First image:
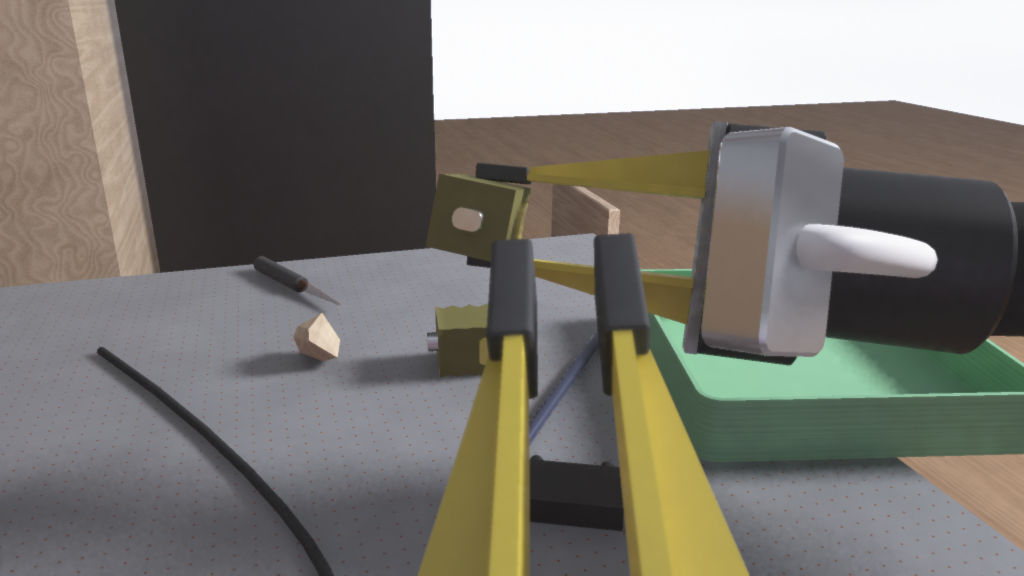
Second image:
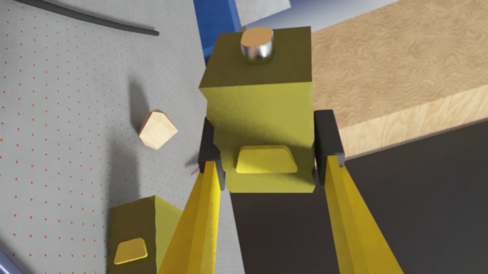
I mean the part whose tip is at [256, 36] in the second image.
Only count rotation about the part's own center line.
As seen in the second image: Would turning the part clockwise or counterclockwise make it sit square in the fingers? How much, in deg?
6° counterclockwise
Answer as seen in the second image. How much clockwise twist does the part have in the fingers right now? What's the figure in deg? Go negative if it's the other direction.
6
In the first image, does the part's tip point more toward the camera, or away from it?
Toward
